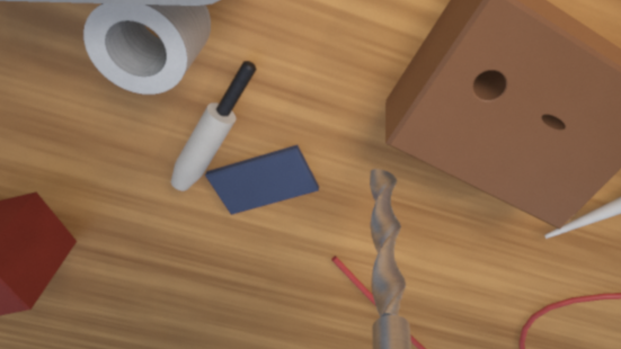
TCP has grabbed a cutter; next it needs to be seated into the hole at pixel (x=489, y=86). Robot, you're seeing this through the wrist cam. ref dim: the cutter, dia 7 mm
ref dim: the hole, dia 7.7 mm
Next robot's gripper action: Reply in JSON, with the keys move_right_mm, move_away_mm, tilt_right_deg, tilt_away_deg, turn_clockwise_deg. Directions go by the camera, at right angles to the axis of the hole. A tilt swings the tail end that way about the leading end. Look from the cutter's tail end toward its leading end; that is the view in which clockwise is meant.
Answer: {"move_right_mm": 28.4, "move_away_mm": -20.0, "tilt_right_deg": -2, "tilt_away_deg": 0, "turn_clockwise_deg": 0}
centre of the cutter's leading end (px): [383, 175]
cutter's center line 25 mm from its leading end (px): [386, 241]
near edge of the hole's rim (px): [489, 70]
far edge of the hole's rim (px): [490, 100]
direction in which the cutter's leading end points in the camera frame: [-0.05, -0.60, 0.80]
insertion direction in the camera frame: [-0.01, -0.60, 0.80]
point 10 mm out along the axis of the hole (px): [496, 106]
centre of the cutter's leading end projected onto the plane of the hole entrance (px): [383, 170]
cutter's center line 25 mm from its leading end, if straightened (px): [382, 241]
